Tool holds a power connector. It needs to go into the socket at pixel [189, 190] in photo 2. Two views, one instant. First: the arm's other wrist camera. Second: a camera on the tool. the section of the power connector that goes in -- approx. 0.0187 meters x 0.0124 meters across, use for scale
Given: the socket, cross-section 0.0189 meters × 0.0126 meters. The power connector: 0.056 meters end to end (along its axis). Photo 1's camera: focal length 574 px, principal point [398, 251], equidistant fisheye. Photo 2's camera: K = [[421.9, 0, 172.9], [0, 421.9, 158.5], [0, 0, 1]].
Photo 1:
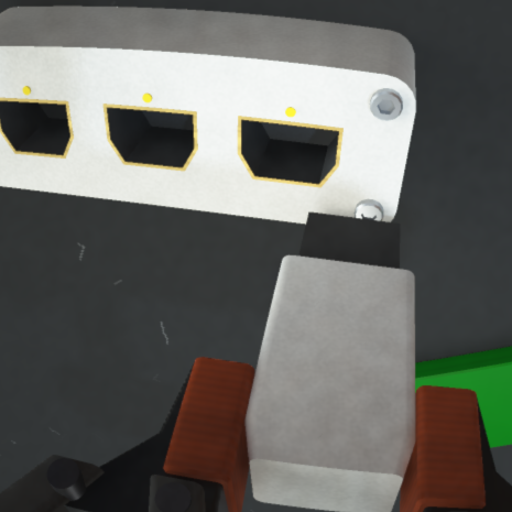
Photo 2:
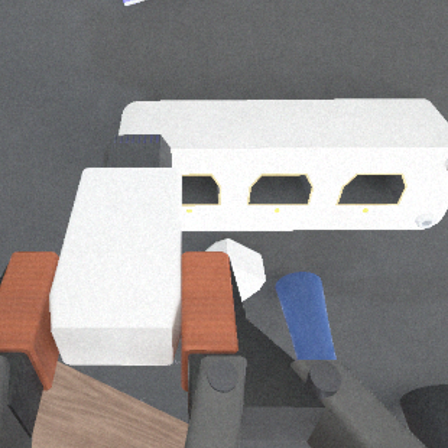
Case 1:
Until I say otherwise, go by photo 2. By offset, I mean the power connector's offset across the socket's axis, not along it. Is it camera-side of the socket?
Yes.
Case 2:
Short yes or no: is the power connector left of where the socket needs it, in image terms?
Yes
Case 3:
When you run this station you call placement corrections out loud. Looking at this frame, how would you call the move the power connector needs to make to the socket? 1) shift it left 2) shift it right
2
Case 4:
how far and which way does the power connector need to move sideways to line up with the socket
16 mm right
